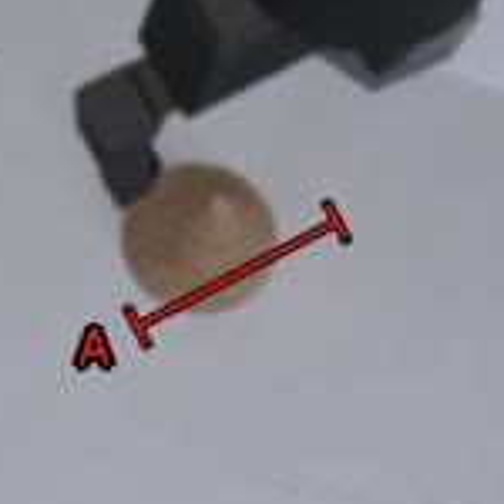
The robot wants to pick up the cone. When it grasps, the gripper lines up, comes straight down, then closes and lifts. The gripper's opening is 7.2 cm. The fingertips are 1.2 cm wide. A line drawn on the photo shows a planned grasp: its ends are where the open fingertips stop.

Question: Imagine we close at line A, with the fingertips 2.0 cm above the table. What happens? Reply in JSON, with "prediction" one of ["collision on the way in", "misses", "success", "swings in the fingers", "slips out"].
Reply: {"prediction": "slips out"}
